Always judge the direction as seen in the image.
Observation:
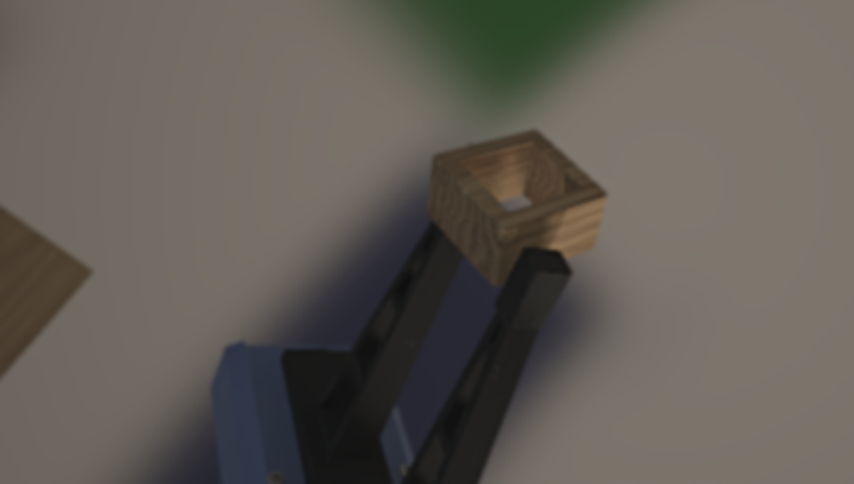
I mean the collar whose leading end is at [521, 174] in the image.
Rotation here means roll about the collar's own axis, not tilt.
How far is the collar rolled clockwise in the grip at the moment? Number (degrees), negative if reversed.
-15
